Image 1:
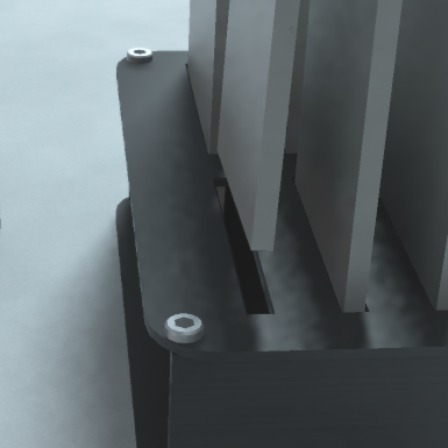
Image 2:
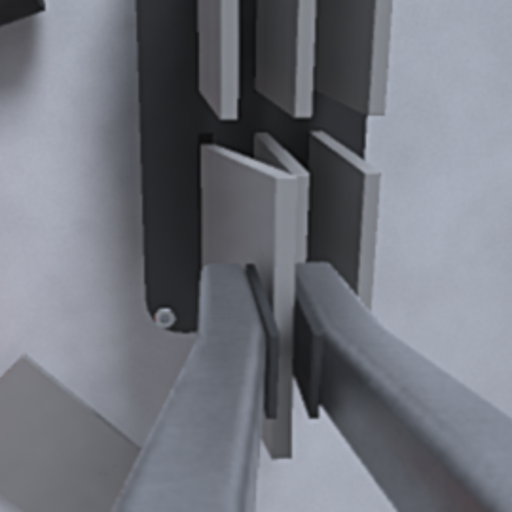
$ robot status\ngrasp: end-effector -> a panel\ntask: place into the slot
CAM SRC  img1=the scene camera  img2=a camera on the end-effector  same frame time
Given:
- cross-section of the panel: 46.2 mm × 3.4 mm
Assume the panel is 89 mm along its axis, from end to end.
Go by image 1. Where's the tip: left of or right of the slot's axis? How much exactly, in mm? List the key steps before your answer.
Tip at x=242, y=196, slot at x=241, y=239
Gap along the axis ≈ 8.8 mm
Pushed straight in, it lands at x=239, y=243
Its miss has a component of 1.4 px left
Scale that way ≈ 5.93 px/mm
Offset = 1.4 / 5.93 = 0.2 mm
So: 0.2 mm left
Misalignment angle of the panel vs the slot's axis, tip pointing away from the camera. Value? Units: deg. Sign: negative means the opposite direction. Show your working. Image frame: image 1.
Tip at x=242, y=196
20 mm back along its center line: x=253, y=78
If it were straight, that would be at x=249, y=82
The difference has a component of 5.5 px farther from the camera
At about 2.37 px/mm, that's 5.5 / 2.37 = 2.3 mm
Its back end leans asin(2.3 / 20) = 7° that way, so its tip points closer to the camera
So: -7
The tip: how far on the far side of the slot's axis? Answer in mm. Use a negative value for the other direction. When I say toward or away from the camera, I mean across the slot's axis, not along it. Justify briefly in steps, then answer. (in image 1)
Image 1: tip at x=242, y=196, slot at x=241, y=239
Image 2: tip at x=208, y=232, slot at x=206, y=219
Let g be the gap along the axis, d the offset away from image 1's camera, and s the offset to the right in image 1
s ≈ -0.2 mm
In image 1 it looks 7.1 mm out along the axis: 0.88 g + 0.48 d = 7.1
In image 2 it looks 3.5 mm out along the axis: 0.27 g - 0.86 d + 0.43 s = 3.5
Solving: g = 8.8 mm, d = -1.4 mm
So: -1.4
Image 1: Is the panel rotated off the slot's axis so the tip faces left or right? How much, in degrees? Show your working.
Tip at x=242, y=196
20 mm back along its center line: x=253, y=78
If it were straight, that would be at x=249, y=82
The difference has a component of 4.1 px right
At about 6.35 px/mm, that's 4.1 / 6.35 = 0.6 mm
Its back end leans asin(0.6 / 20) = 2° that way, so its tip points left
So: 2° left
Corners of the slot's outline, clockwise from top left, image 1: x=214, y=178, x=235, y=178, x=272, y=312, x=247, y=313
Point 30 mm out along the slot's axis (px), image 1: x=251, y=72
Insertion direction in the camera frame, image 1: [-0.05, 0.86, 0.51]
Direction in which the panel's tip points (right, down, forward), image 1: [-0.08, 0.91, 0.40]
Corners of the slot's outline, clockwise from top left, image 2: x=199, y=134, x=213, y=134, x=213, y=298, x=200, y=299
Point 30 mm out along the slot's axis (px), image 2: x=217, y=251
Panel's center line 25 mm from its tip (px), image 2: x=222, y=250
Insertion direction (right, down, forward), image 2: [-0.04, -0.33, 0.94]
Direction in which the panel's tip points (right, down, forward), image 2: [-0.09, -0.22, 0.97]
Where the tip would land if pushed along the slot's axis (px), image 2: x=205, y=224
